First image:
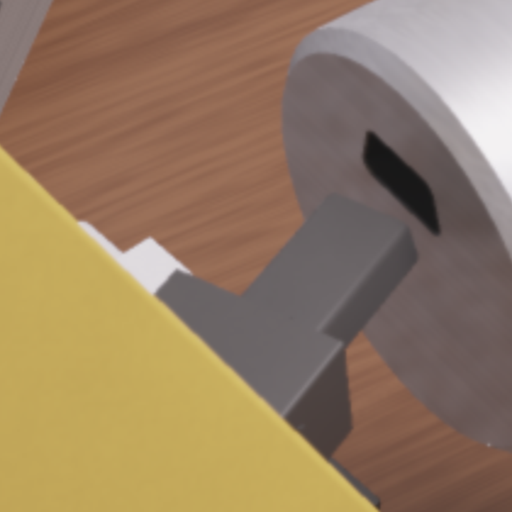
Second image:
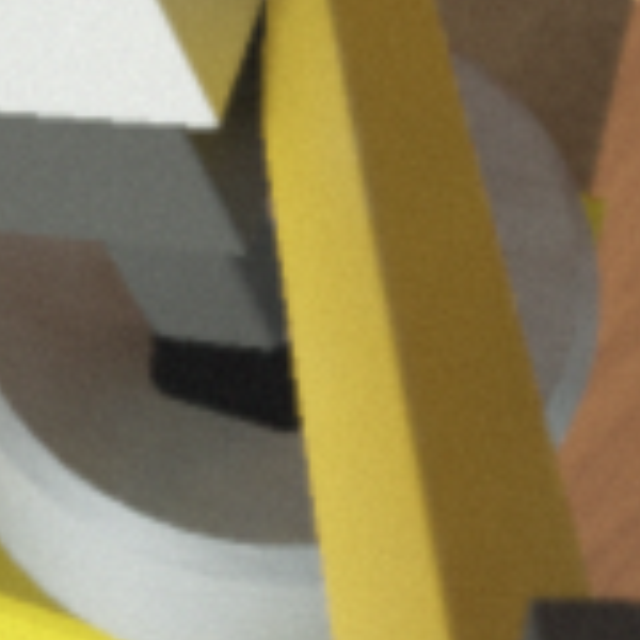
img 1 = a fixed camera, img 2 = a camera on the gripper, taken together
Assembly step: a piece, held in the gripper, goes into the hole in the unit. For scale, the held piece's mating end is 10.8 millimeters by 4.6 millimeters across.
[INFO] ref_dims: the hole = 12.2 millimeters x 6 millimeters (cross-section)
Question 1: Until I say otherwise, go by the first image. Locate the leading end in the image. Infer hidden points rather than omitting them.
(371, 223)
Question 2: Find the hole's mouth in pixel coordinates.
(400, 180)
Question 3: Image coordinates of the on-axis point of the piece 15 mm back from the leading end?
(282, 328)
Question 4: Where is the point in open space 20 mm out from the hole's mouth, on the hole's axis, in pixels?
(223, 275)
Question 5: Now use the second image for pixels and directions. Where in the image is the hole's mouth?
(236, 371)
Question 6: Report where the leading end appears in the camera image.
(225, 313)
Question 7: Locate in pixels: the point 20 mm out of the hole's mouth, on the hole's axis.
(260, 231)
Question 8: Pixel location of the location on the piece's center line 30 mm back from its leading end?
(71, 31)
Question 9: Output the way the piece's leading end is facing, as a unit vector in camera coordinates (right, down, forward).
[0.34, 0.65, 0.68]
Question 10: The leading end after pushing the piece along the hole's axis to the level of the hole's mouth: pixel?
(220, 343)
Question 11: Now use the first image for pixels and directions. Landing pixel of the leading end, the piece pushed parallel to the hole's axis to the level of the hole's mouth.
(410, 201)
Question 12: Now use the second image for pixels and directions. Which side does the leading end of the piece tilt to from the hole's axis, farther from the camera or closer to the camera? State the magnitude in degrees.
Closer, 4.2 deg
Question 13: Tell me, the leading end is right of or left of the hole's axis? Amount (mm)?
Left, 1.4 mm
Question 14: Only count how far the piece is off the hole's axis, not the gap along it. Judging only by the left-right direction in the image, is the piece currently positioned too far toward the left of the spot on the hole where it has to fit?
Yes
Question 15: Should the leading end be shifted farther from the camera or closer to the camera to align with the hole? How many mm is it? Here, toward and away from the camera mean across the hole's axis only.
Closer, 1.8 mm
